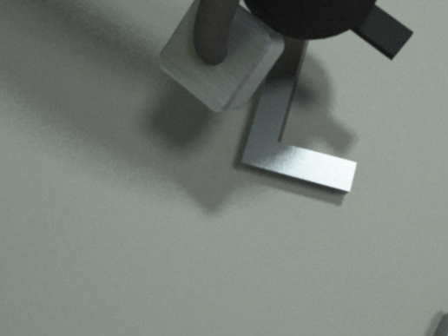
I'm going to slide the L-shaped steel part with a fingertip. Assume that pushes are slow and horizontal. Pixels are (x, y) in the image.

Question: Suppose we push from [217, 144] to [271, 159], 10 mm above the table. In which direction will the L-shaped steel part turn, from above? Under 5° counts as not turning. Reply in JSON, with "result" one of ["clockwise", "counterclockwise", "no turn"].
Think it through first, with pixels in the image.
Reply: In the image, it goes mostly right.
The center of mass is at [289, 118].
The push's line passes below the center of mass.
Pushing right, below the center of mass, turns it counterclockwise.
Answer: {"result": "counterclockwise"}
